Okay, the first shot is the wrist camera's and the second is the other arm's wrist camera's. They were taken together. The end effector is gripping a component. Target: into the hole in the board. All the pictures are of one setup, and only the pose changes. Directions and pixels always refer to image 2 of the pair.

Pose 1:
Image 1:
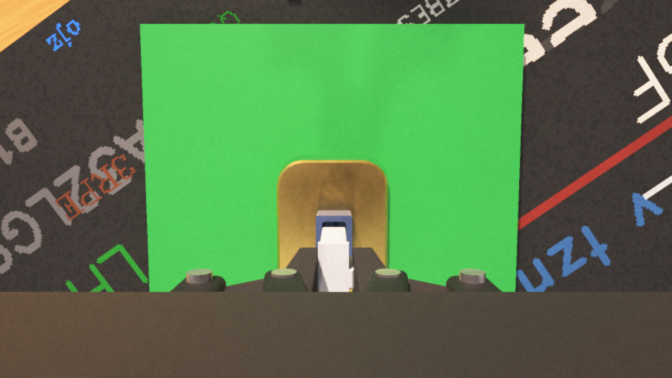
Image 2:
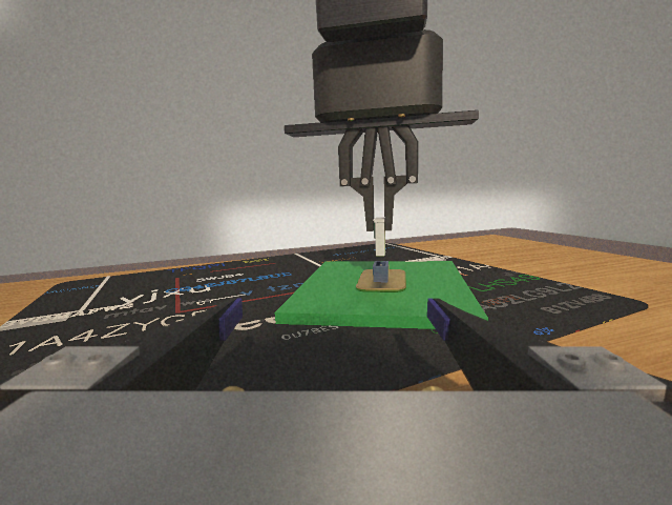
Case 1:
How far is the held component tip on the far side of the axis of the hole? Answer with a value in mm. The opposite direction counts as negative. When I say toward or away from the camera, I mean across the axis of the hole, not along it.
0.0

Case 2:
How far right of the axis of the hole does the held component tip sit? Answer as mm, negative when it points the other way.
0.0

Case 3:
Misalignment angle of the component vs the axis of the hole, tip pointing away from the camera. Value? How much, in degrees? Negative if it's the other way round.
0.0

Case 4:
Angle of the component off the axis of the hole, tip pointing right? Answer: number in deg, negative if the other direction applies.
0.0
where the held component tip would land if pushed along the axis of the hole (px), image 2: (380, 263)

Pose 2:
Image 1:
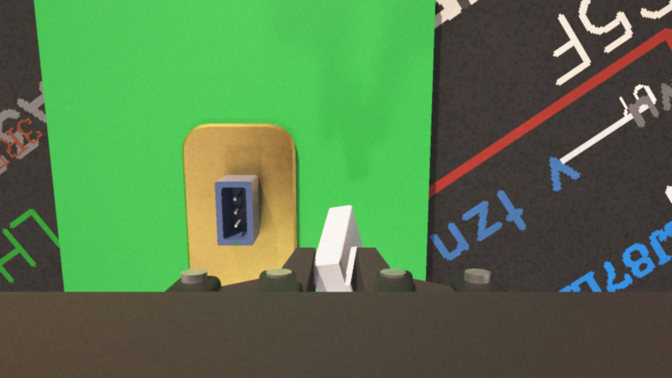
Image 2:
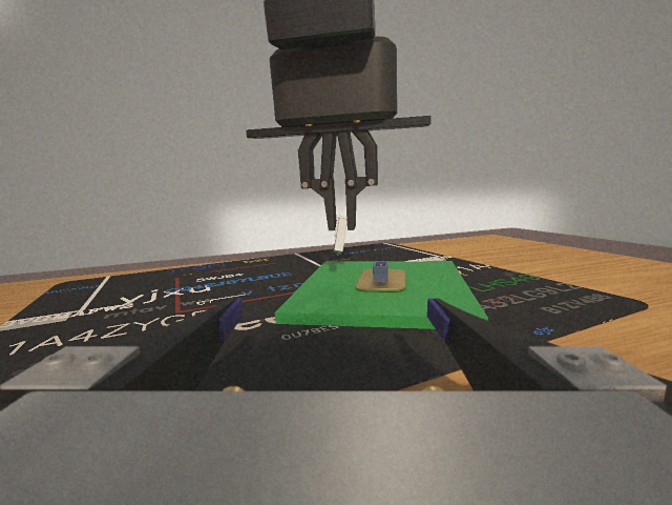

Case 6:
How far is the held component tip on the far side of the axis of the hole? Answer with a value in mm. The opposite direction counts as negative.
+6.6

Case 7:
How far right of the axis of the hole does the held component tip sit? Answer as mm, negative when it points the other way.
-33.3

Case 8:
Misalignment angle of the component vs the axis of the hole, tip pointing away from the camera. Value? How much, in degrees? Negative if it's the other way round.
-17.8

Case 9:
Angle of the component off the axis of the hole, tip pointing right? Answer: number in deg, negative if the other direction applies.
-10.3
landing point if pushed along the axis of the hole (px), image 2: (338, 262)

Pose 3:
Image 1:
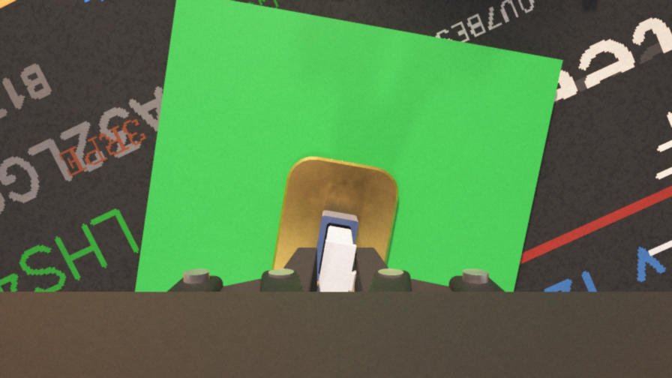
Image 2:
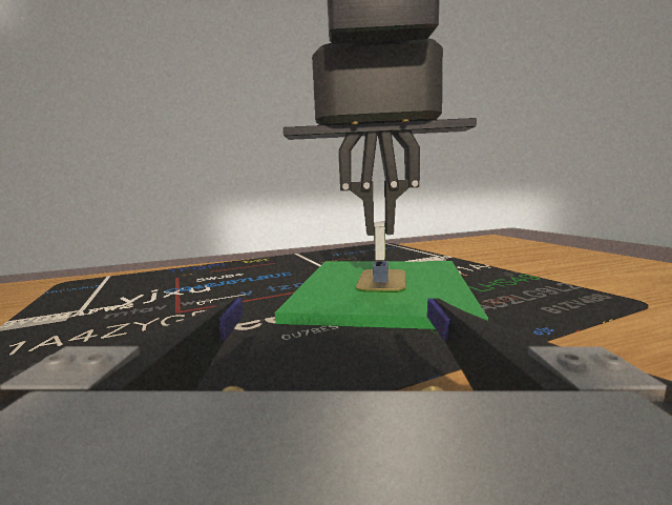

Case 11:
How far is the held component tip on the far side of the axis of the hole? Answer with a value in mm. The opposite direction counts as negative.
-0.1

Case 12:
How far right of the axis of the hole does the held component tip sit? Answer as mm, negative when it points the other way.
-0.2

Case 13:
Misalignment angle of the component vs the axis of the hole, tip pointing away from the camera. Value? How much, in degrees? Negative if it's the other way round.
+0.2

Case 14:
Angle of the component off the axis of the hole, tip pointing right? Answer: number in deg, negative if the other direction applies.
-0.3
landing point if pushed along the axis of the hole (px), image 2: (380, 263)

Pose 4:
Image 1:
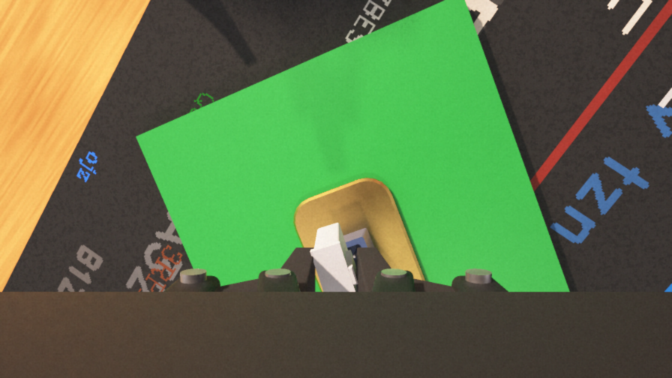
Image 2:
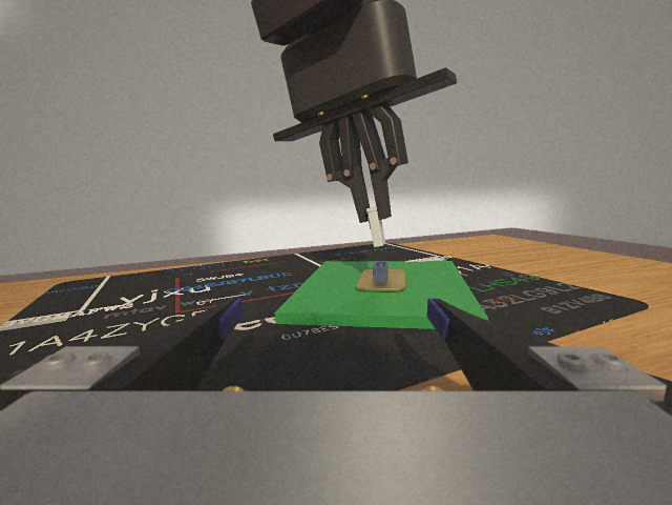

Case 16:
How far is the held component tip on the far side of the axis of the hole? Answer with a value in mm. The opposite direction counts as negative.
-12.2

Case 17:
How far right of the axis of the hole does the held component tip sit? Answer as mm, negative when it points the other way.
-0.6

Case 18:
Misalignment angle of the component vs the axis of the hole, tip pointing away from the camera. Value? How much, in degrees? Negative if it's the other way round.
-2.6

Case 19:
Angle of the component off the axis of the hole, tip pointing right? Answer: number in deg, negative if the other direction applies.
+8.6
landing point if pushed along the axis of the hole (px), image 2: (380, 267)
